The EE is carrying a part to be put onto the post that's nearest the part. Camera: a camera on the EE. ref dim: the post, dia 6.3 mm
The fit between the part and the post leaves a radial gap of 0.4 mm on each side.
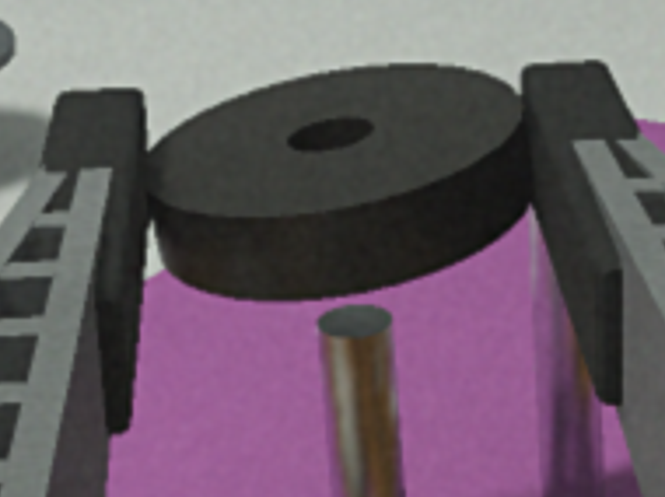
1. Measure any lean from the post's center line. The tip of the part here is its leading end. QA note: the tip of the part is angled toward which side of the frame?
Right
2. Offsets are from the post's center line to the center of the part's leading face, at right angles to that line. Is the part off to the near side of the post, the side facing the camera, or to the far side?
far
